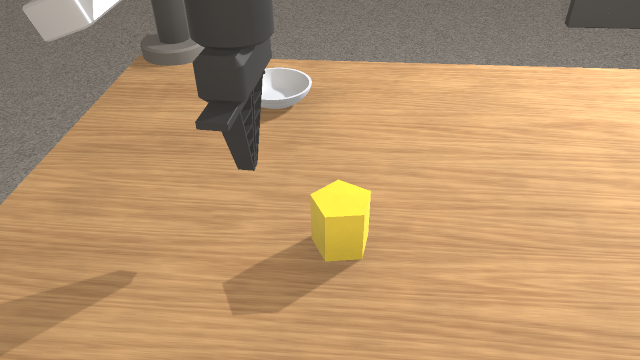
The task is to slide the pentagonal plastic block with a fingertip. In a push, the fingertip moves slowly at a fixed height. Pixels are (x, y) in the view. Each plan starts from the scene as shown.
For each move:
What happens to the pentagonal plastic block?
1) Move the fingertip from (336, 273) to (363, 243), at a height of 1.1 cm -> It slides, and turns counterclockwise by about 35° (seen from above).
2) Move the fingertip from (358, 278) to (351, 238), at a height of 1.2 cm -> It slides, and turns counterclockwise by about 20° (seen from above).
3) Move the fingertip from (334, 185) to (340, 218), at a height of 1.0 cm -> It slides along with almost no turn.
